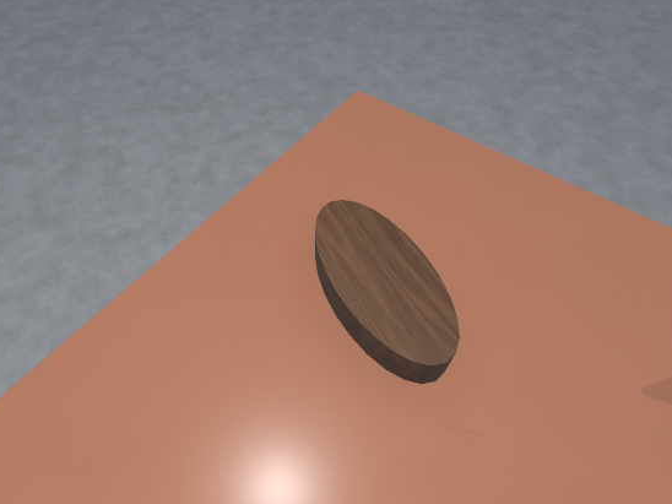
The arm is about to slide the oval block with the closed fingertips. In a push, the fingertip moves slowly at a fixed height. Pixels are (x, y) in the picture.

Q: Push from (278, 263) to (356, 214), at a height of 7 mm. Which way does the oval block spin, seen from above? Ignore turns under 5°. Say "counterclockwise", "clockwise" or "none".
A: clockwise
